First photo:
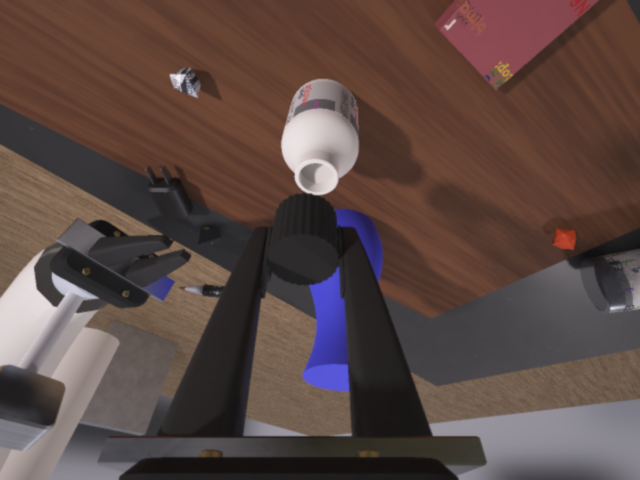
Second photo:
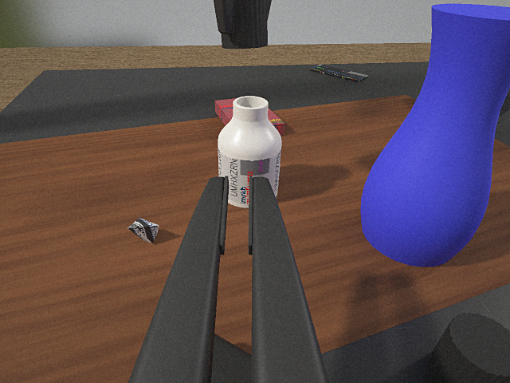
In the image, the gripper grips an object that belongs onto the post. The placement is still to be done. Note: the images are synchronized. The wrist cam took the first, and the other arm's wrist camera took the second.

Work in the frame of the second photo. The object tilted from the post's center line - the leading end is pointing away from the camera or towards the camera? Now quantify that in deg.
7° towards
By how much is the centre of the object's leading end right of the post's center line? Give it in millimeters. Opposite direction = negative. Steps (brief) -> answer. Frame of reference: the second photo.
Leading end at x=245, y=46, post at x=250, y=102
Gap along the axis ≈ 36.0 mm
Pushed straight on, it lands at x=244, y=101
Its miss has a component of 6.4 px left
Scale that way ≈ 1.45 px/mm
Offset = 6.4 / 1.45 = 4.4 mm
Final answer: -4.4
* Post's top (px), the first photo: x=316, y=178
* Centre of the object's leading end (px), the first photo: x=305, y=219
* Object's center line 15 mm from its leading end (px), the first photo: x=304, y=240
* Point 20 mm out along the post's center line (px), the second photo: x=251, y=72
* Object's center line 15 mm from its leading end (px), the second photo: x=243, y=19
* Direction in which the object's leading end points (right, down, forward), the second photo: [0.05, 0.88, 0.48]
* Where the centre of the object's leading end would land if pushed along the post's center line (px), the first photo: x=312, y=172
